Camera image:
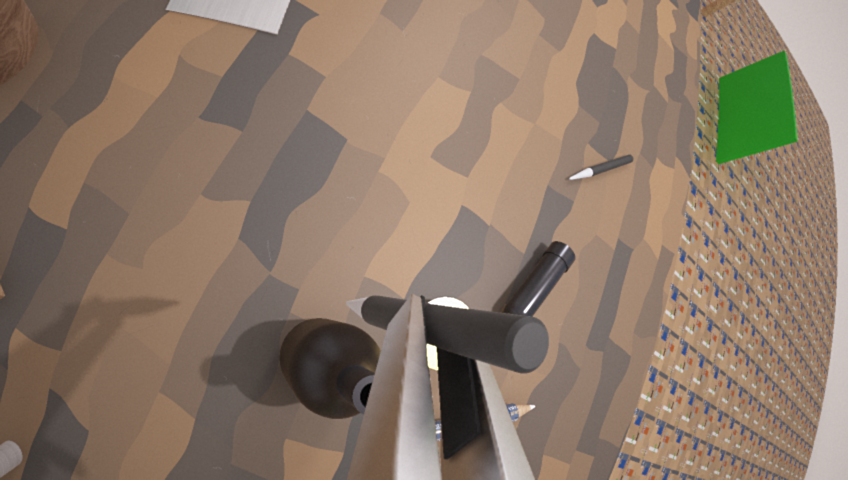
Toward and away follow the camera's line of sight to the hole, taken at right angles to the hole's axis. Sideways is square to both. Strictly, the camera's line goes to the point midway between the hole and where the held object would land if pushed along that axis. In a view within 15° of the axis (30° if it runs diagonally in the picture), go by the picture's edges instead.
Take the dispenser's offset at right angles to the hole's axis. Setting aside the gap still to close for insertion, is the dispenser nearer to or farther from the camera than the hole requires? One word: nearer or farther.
nearer
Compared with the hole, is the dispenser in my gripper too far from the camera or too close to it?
It's too close to the camera.
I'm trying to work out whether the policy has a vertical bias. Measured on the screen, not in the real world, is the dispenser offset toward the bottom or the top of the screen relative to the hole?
Top
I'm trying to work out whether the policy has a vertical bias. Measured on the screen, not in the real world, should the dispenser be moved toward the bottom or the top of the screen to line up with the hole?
Bottom
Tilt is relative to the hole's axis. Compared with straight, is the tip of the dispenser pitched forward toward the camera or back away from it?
The tip is pitched forward toward the camera.
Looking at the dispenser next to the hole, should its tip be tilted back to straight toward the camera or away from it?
Its tip should be tilted back away from the camera.
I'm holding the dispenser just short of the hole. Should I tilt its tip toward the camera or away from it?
Away from the camera.
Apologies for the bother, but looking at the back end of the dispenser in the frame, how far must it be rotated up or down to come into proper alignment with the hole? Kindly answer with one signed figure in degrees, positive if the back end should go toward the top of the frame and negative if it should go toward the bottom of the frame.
+2°
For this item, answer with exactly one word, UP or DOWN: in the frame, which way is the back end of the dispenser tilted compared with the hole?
DOWN
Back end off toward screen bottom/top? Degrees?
Toward screen bottom, 2°
